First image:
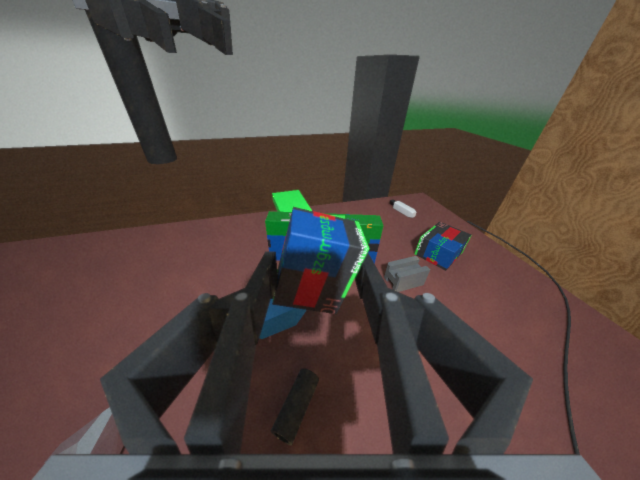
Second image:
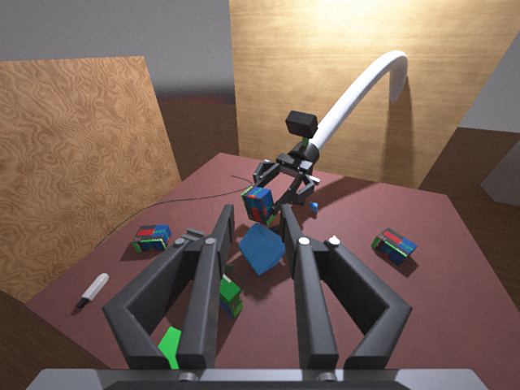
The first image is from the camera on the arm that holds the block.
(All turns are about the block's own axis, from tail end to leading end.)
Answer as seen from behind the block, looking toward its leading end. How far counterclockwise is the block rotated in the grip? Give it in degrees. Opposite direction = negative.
-16
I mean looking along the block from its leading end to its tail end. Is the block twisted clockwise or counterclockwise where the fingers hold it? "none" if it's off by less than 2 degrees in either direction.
counterclockwise
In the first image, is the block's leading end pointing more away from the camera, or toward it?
away
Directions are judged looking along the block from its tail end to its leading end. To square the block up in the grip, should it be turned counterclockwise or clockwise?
counterclockwise
